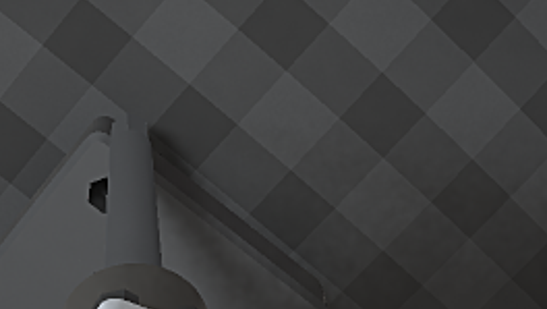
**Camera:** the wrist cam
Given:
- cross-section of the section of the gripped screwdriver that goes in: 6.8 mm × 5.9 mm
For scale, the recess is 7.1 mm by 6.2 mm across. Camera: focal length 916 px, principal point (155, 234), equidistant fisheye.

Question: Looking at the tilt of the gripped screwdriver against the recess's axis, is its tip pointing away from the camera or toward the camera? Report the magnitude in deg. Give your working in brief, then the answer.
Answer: Tip at (130, 130)
50 mm back along its center line: (133, 260)
If it were straight, that would be at (102, 244)
The difference has a component of 9.0 px away from the camera
At about 7.73 px/mm, that's 9.0 / 7.73 = 1.2 mm
Its tail end leans asin(1.2 / 50) = 1° that way, so its tip points toward the camera
Final answer: 1 deg toward
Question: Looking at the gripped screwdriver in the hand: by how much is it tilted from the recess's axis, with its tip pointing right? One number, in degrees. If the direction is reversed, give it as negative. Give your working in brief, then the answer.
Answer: Tip at (130, 130)
50 mm back along its center line: (133, 260)
If it were straight, that would be at (102, 244)
The difference has a component of 33.4 px right
At about 8.42 px/mm, that's 33.4 / 8.42 = 4.0 mm
Its tail end leans asin(4.0 / 50) = 5° that way, so its tip points left
Final answer: -5
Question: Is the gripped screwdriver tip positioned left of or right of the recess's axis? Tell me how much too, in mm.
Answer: 1.2 mm right
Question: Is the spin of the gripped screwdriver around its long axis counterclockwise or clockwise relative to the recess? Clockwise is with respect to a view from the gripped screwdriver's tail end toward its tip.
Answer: counterclockwise
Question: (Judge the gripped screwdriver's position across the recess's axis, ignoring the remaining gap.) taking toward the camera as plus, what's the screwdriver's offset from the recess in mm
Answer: +12.5 mm
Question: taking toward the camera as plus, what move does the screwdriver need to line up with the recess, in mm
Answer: -12.5 mm
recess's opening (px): (106, 195)
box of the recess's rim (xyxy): [88, 177, 124, 213]
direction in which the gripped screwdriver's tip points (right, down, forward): [-0.03, -0.41, 0.91]
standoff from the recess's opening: 0.4 mm
